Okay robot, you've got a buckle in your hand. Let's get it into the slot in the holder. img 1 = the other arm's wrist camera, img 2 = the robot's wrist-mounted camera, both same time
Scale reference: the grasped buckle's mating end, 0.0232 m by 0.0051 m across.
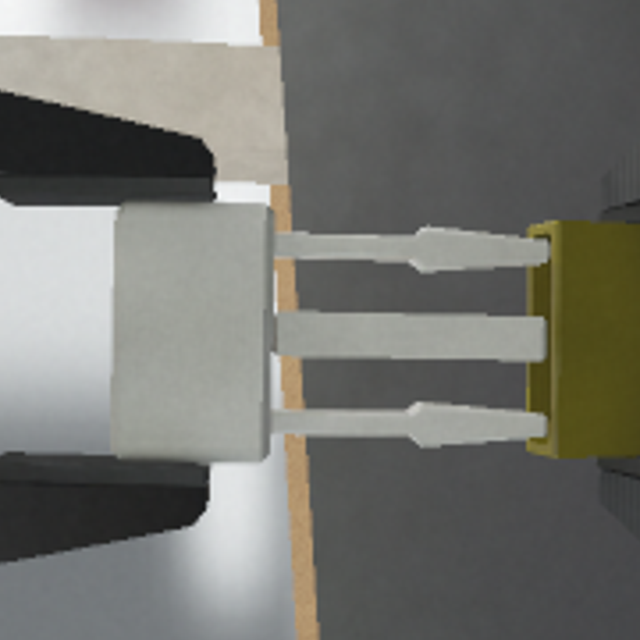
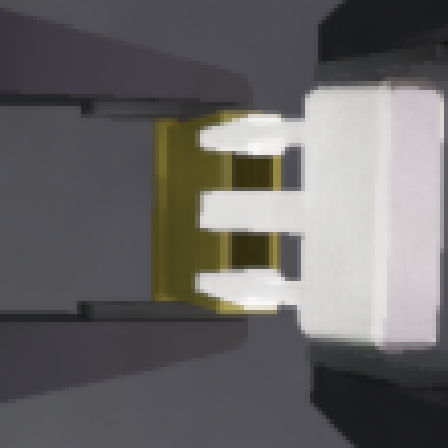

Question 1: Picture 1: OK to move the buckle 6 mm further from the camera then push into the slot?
No. Swing the buckle's rear end 9 deg nearer to the camera, pivoting on its tip. Then make that move, and guide it straight in.

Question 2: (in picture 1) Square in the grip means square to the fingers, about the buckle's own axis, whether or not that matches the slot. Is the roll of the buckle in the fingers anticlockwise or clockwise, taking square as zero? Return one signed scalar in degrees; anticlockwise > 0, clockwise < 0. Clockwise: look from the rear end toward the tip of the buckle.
0
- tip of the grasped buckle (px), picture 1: (541,338)
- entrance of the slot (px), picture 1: (540,339)
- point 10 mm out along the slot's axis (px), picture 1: (458,338)
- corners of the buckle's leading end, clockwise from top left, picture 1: (536,244), (548,240), (545,437), (532,433)
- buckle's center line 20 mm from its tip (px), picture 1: (357,335)
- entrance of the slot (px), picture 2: (251,211)
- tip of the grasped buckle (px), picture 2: (216,210)
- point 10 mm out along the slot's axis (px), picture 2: (276,211)
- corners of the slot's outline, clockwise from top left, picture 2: (232,121), (273,122), (269,301), (229,301)
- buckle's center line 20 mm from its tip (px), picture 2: (291,212)
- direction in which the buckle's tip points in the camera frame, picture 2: [-0.28, -0.01, 0.96]
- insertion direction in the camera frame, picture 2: [-0.12, 0.00, 0.99]
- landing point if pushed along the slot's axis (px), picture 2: (211,210)
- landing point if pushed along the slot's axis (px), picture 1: (561,338)
